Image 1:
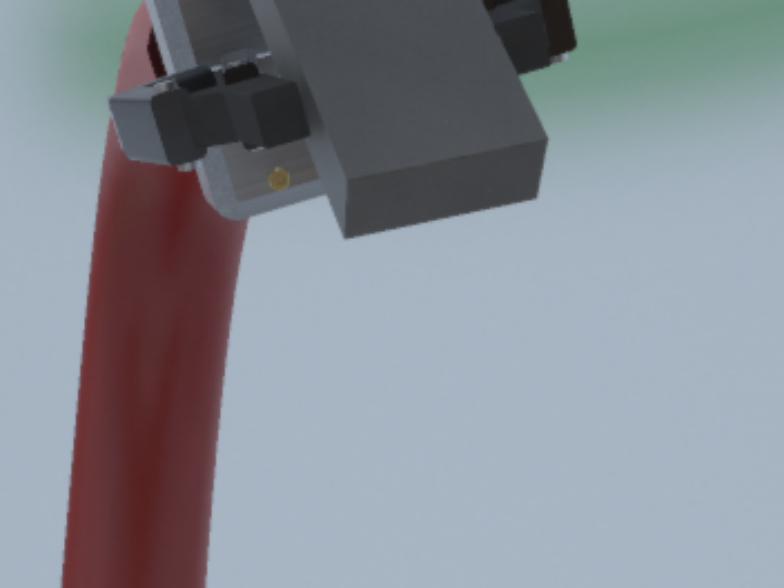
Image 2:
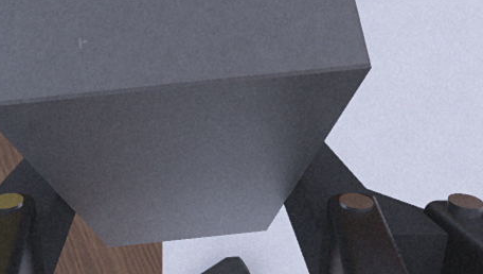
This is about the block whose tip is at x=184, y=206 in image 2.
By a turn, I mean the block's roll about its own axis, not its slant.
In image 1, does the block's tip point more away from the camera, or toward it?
toward
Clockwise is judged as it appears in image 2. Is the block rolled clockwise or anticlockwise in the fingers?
anticlockwise
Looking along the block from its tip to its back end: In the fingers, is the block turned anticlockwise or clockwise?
clockwise
